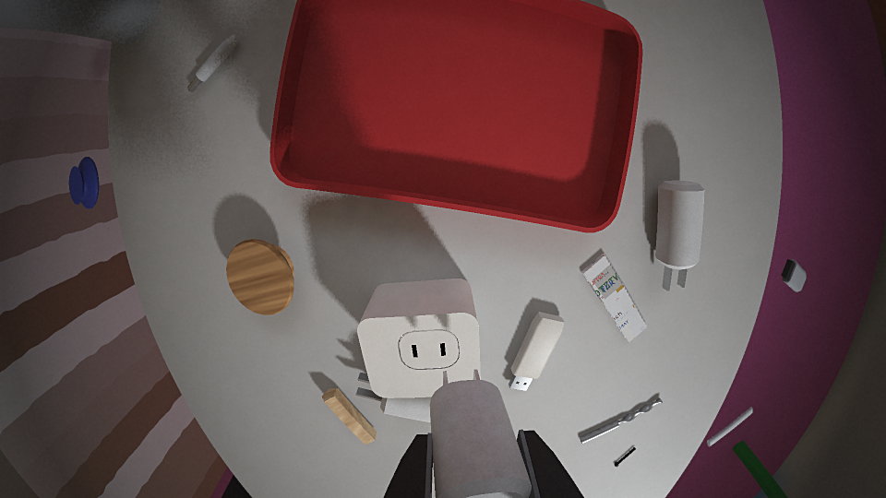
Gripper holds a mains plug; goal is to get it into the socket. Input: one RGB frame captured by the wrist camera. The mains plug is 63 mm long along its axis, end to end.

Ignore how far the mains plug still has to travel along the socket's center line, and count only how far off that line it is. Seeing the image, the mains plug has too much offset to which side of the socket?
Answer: The right
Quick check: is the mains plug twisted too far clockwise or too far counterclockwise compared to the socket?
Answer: clockwise
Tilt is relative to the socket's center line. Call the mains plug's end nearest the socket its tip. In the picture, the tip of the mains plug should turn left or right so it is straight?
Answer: right
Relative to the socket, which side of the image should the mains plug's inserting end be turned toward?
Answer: Right
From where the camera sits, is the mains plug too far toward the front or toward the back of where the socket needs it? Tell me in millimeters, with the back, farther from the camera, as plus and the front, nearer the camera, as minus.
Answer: +3 mm
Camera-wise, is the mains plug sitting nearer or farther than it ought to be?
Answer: farther
